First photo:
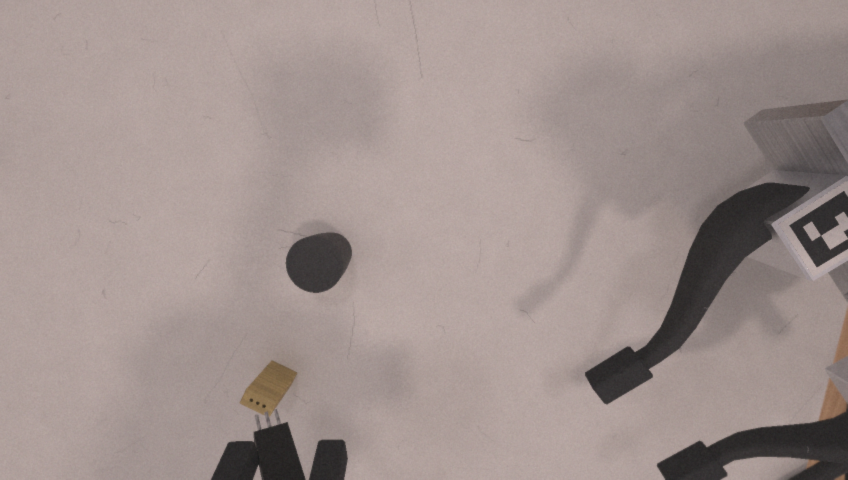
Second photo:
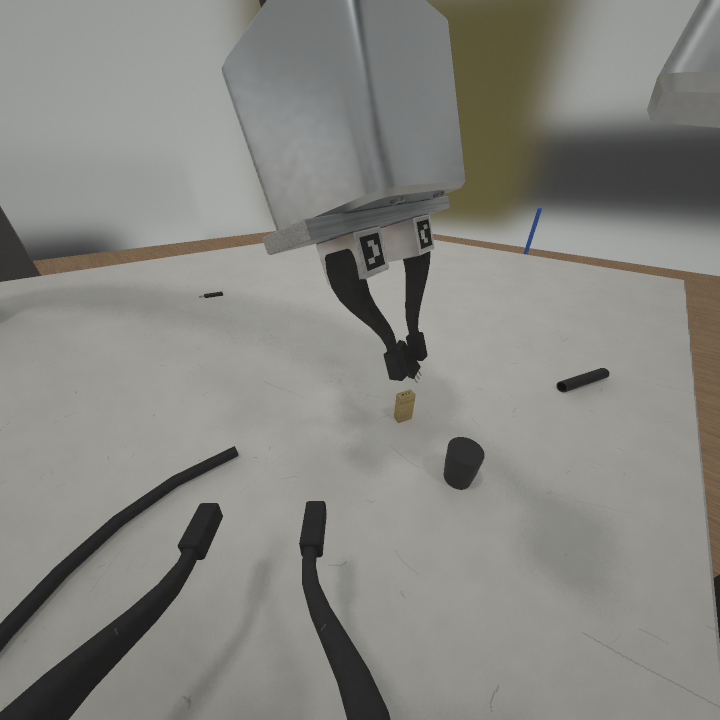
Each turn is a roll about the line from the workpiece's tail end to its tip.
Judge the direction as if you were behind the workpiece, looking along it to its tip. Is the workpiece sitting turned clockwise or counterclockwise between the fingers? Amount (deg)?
9 deg clockwise
